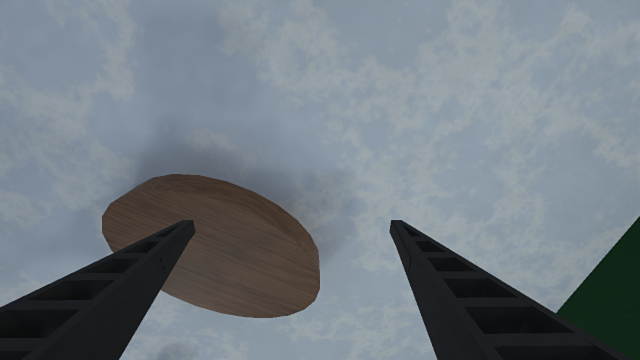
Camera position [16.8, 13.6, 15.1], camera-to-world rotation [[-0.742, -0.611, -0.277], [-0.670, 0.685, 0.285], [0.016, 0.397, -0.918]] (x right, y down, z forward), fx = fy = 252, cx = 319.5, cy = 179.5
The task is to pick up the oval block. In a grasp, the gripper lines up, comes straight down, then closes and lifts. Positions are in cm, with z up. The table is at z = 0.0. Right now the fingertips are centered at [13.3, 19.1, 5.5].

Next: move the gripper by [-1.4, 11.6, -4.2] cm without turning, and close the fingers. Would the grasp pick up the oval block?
No.

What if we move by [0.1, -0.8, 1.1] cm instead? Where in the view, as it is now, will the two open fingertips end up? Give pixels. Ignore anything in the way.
[191, 228] and [410, 228]

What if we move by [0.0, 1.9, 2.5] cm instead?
[139, 294] and [370, 293]

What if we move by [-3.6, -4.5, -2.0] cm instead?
[320, 188] and [491, 188]

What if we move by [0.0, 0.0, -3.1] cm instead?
[219, 194] and [375, 194]
